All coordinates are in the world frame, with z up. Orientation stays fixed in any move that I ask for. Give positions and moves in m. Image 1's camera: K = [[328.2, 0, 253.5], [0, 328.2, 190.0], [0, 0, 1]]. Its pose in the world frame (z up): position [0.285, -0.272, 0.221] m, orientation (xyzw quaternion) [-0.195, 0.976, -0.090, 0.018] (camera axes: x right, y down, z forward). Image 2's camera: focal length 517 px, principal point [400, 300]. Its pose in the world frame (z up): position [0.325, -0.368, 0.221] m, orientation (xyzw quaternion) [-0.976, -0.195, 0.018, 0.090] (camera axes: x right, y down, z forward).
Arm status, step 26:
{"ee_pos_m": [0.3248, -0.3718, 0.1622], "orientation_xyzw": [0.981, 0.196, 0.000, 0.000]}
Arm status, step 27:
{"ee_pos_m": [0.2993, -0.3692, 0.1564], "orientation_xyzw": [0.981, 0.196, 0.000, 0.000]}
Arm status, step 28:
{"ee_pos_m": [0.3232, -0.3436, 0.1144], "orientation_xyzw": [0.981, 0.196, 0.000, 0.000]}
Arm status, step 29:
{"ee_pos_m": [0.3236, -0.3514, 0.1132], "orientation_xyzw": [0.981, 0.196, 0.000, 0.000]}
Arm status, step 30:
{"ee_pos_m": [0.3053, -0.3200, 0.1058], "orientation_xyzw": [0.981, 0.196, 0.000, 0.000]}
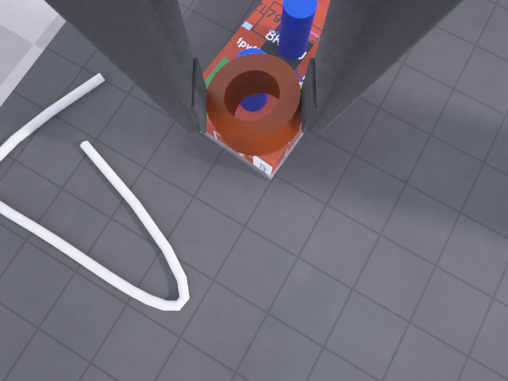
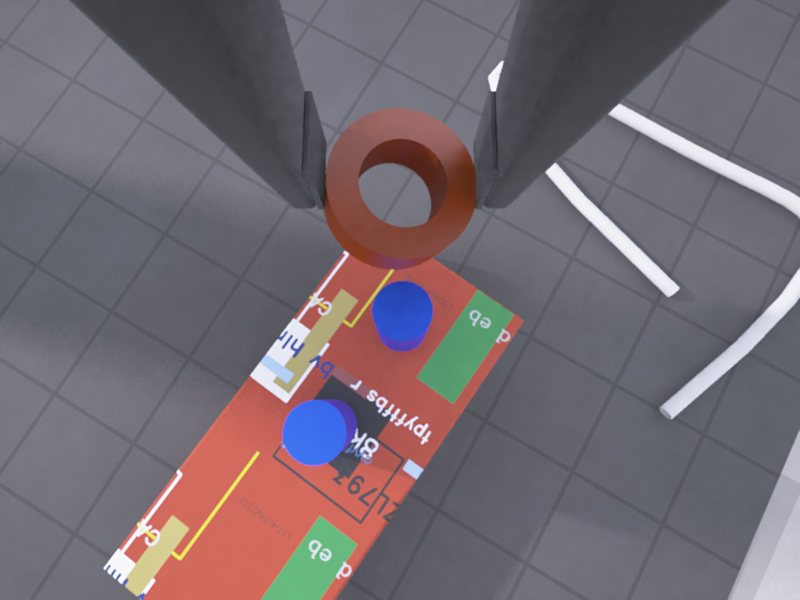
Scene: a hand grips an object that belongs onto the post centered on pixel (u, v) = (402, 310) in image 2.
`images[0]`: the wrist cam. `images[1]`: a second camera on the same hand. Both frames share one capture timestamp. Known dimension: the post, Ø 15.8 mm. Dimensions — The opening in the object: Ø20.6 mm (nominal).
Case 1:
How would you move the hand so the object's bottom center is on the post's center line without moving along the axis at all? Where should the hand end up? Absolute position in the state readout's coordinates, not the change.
[0.3182, -0.3439, 0.1058]
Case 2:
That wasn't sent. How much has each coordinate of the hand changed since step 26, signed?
[-0.0195, 0.0518, -0.0564]
